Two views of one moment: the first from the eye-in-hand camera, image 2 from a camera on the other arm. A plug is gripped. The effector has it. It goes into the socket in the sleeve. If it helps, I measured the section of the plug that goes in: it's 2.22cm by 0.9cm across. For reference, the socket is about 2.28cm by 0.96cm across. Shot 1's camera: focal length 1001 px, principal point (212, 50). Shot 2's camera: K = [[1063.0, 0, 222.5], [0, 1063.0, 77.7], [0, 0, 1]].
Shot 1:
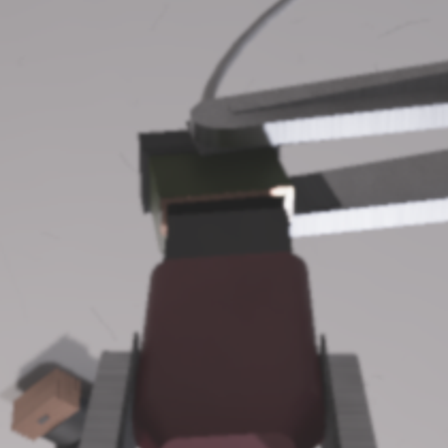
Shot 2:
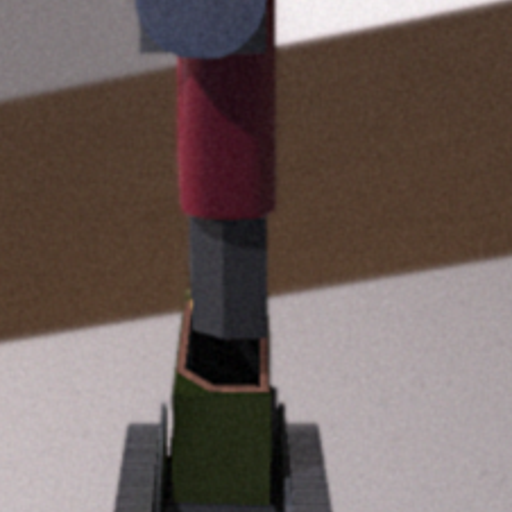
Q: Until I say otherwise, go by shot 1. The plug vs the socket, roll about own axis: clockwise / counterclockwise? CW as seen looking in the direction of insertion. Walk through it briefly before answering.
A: Across its tip, its midline runs from (170, 236) to (290, 228)
Matched to the socket, that would run from (169, 231) to (290, 232)
So it's rolled about 5° counterclockwise
Answer: Counterclockwise
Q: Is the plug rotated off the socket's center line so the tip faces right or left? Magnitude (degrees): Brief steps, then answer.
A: Tip at (230, 232)
50 mm back along its center line: (228, 431)
If it were straight, that would be at (294, 424)
The difference has a component of 65.0 px left
At about 7.27 px/mm, that's 65.0 / 7.27 = 8.9 mm
Its rear end leans asin(8.9 / 50) = 10° that way, so its tip points right
Answer: Right, 10 degrees
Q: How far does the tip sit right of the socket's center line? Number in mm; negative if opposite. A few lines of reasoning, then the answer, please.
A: Tip at (230, 232), socket at (226, 220)
Gap along the axis ≈ 4.2 mm
Pushed straight in, it lands at (226, 220)
Its miss has a component of 0.4 px left
Scale that way ≈ 5.33 px/mm
Offset = 0.4 / 5.33 = 0.1 mm
Answer: -0.1
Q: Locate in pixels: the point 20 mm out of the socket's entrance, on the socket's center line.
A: (247, 282)
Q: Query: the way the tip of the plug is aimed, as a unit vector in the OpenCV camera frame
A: [0.02, -0.38, 0.92]
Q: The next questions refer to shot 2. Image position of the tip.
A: (225, 308)
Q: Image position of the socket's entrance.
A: (224, 336)
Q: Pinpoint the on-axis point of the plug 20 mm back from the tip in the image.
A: (224, 159)
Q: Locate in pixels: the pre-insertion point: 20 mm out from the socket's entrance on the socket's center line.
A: (224, 198)
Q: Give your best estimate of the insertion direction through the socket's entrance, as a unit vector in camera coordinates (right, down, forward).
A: [0.00, 0.95, 0.31]
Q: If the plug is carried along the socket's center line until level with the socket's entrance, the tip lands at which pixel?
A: (225, 335)
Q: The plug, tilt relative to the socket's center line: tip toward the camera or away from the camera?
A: Toward
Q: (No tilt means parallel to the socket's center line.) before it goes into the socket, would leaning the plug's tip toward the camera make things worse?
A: yes
